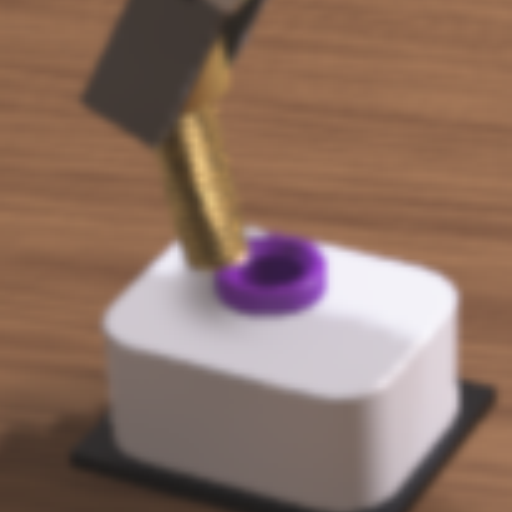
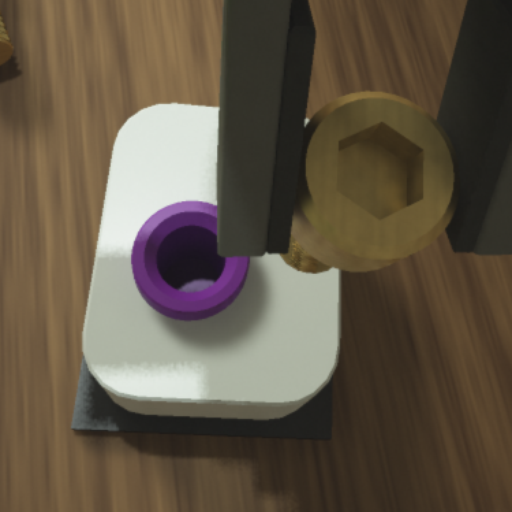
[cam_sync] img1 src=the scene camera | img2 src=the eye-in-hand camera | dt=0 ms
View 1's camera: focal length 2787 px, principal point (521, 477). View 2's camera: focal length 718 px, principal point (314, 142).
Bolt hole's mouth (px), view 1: (270, 263)
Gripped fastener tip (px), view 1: (216, 256)
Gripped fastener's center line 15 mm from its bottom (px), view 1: (197, 181)
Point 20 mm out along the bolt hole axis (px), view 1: (264, 168)
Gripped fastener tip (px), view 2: (310, 237)
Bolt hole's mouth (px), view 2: (191, 254)
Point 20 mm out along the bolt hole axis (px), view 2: (191, 215)
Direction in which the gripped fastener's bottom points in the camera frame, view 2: [-0.17, 0.29, 0.94]
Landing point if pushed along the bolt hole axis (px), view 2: (299, 260)
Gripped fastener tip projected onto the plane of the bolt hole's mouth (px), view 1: (220, 316)
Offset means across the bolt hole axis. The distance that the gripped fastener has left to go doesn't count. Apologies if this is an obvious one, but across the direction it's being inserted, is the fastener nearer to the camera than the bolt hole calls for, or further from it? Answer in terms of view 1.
nearer
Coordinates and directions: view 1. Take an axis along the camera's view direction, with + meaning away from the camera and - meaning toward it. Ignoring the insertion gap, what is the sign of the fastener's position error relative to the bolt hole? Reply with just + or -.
-
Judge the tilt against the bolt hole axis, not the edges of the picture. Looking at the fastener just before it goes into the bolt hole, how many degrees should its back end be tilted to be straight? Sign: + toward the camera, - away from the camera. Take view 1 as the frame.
+3°
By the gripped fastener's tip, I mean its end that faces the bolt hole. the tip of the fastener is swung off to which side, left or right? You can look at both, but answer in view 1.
right
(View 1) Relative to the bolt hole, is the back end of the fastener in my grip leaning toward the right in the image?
No
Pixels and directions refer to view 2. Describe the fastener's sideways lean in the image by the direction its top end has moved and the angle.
Right, 3°
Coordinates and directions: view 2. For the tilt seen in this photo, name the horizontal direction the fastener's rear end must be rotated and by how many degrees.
Left, 3°
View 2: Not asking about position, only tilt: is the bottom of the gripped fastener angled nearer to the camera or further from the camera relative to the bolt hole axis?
Further
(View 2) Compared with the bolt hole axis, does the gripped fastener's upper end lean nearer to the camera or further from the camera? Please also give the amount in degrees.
Nearer, 9°
